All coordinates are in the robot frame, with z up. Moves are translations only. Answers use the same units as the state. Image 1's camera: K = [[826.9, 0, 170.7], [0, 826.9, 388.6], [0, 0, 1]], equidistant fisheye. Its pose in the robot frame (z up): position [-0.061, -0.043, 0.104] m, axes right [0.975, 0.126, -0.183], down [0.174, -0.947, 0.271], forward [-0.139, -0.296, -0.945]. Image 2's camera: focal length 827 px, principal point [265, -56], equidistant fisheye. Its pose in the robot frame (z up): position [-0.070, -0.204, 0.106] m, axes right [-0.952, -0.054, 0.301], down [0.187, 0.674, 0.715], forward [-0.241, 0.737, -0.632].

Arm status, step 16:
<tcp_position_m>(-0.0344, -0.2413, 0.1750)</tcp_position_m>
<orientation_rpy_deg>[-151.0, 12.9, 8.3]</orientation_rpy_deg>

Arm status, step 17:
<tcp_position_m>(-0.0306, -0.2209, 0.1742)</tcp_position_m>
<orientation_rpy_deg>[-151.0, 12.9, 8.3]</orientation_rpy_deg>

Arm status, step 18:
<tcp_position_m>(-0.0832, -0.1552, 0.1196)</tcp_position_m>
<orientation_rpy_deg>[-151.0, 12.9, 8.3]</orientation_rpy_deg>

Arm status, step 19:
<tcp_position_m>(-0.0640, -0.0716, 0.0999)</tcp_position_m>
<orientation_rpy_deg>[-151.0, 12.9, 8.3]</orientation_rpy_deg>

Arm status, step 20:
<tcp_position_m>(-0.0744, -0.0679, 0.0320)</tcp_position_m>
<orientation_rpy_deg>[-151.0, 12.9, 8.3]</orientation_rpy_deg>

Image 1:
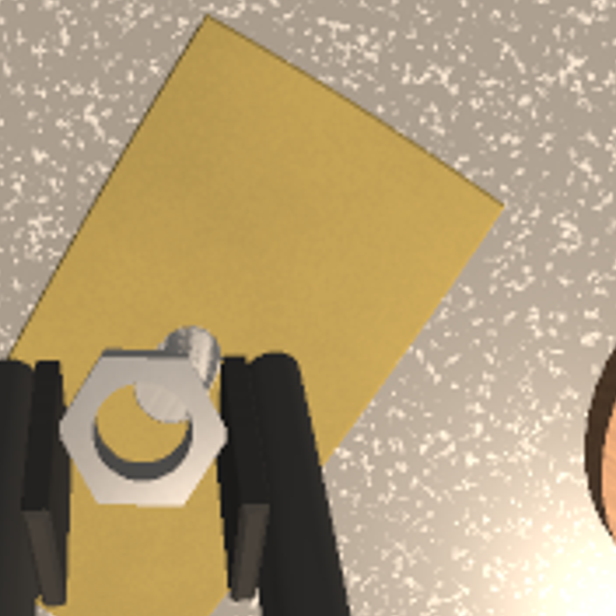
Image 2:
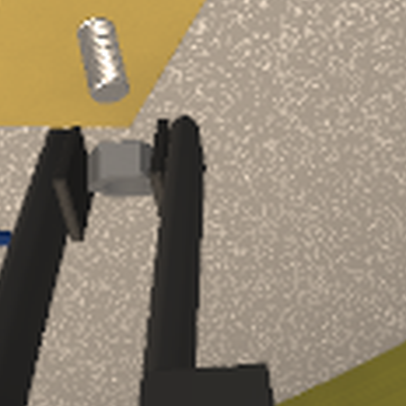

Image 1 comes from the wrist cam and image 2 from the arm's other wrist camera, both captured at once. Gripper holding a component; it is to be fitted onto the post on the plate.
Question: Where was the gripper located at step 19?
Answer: (-0.0640, -0.0716, 0.0999)
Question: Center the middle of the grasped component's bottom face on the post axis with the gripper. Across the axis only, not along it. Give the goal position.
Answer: (-0.0743, -0.0688, 0.0320)
